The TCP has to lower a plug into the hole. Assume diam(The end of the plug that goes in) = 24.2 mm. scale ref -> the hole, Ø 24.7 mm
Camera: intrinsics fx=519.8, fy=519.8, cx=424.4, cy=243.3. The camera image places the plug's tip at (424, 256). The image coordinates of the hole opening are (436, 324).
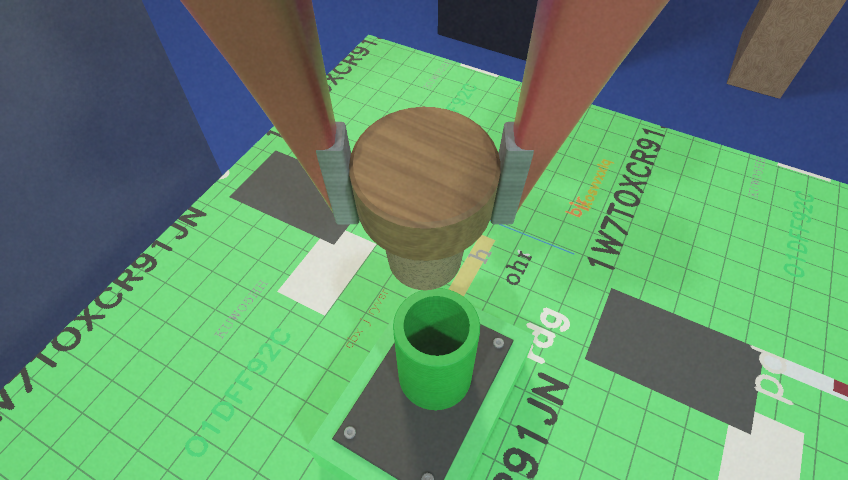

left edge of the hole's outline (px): (403, 324)
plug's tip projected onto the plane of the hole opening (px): (425, 326)
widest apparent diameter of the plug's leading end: 73 px
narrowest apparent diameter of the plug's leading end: 65 px

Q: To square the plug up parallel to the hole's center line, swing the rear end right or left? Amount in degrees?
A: 0 deg

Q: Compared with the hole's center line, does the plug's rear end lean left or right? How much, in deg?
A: 0 deg
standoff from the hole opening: 46 mm
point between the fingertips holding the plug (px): (424, 212)

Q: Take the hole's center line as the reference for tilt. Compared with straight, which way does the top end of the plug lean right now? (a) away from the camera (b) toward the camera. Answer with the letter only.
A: b

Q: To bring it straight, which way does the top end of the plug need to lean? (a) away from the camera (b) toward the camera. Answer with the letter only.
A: a
